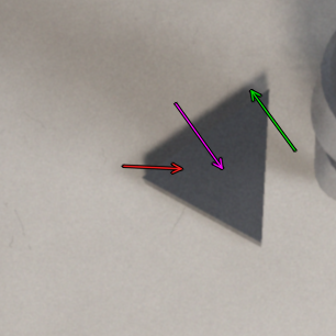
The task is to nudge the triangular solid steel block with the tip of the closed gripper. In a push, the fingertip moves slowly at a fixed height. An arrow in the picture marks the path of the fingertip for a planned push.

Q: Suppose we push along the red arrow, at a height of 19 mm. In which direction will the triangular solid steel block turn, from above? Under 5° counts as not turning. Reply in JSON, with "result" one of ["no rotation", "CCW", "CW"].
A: {"result": "CCW"}
